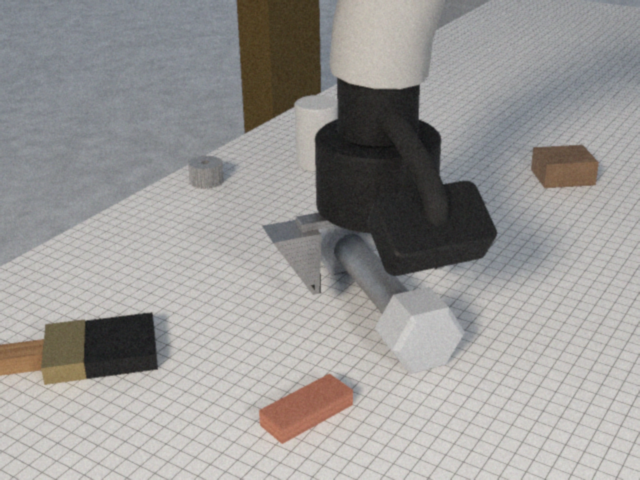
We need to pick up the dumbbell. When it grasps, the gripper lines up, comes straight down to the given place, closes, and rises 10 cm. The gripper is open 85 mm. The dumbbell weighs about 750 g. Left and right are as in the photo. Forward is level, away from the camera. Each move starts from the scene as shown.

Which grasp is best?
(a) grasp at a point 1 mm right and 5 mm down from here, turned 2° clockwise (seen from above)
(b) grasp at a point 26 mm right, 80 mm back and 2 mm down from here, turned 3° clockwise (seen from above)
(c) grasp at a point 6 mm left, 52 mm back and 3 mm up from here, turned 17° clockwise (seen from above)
(a)
